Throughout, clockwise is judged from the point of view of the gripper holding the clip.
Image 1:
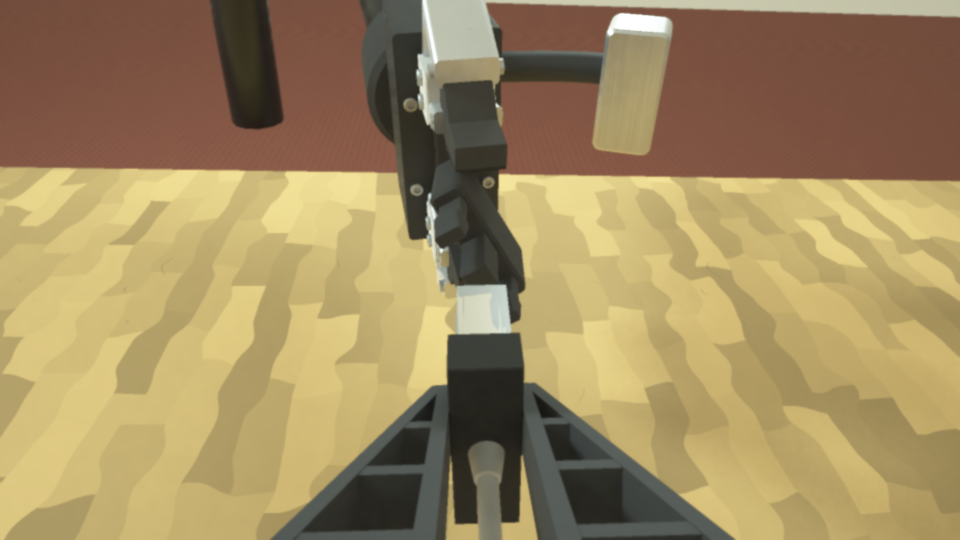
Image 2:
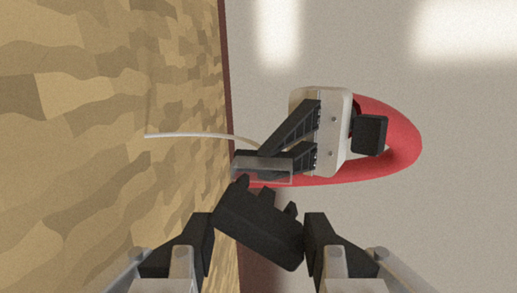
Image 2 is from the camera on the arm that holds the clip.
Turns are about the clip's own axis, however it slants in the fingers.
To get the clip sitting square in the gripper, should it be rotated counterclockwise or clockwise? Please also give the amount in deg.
counterclockwise, 30°
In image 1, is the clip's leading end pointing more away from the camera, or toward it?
toward
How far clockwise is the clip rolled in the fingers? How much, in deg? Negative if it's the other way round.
30
